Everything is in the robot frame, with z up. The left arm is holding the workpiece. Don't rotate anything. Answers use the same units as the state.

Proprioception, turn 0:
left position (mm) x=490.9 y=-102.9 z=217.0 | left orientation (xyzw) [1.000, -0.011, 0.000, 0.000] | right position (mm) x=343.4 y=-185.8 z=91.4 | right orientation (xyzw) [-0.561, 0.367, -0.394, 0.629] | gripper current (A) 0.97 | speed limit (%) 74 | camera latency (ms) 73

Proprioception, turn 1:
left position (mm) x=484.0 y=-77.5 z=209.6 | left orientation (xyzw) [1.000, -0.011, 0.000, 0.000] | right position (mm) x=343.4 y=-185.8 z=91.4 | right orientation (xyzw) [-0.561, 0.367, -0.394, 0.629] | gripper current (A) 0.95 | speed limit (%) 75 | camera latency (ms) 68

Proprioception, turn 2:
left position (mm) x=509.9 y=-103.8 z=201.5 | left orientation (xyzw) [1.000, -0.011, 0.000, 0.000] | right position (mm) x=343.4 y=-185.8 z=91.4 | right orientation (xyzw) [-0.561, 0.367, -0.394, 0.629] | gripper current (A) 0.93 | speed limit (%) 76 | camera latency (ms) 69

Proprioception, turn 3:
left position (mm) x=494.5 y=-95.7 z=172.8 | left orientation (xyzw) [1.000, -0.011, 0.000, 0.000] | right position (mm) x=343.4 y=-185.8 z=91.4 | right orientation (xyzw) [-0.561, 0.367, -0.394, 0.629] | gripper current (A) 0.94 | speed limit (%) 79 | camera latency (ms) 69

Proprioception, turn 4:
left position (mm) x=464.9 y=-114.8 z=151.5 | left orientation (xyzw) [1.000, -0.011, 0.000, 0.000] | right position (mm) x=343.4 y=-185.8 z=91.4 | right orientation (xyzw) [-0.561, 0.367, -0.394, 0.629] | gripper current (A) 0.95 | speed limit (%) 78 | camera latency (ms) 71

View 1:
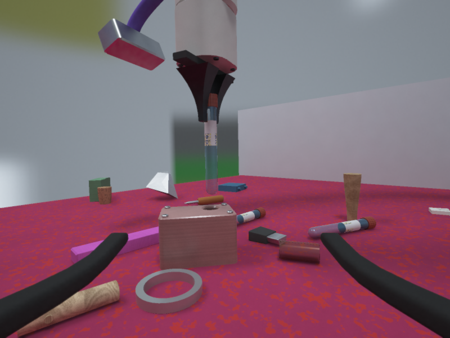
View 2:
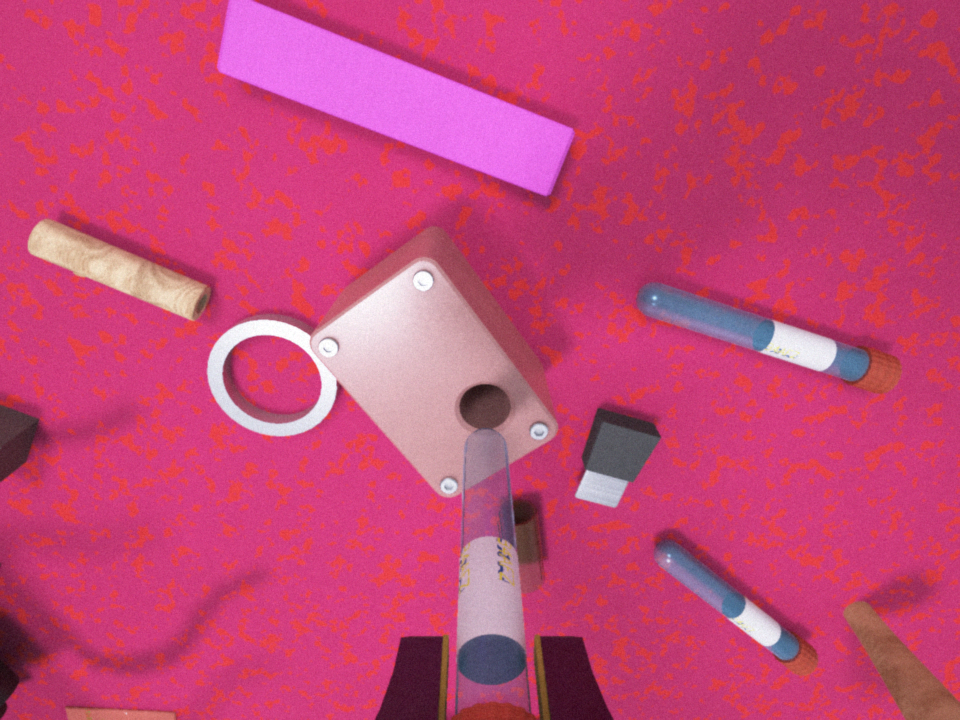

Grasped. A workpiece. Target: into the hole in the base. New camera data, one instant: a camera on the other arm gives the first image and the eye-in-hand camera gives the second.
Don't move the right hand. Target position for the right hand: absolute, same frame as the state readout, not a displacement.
x=343.4 y=-185.8 z=91.4

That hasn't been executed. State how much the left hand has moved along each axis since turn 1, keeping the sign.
x=-19.1 y=-37.3 z=-58.1
